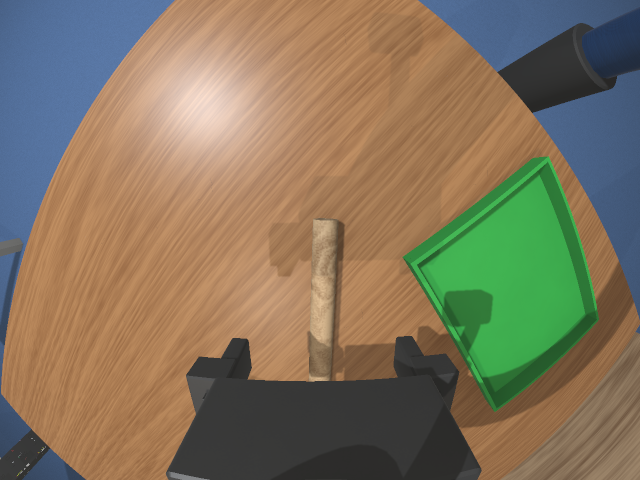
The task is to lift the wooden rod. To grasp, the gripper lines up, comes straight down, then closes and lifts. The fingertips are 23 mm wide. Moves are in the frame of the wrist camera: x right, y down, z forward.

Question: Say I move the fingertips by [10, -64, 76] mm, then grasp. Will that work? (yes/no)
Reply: yes

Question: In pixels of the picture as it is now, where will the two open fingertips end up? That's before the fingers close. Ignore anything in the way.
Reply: [280, 249] and [386, 247]

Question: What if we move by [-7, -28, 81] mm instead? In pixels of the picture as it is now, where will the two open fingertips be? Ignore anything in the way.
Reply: [261, 289] and [366, 288]

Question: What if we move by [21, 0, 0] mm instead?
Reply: [282, 355] and [424, 349]
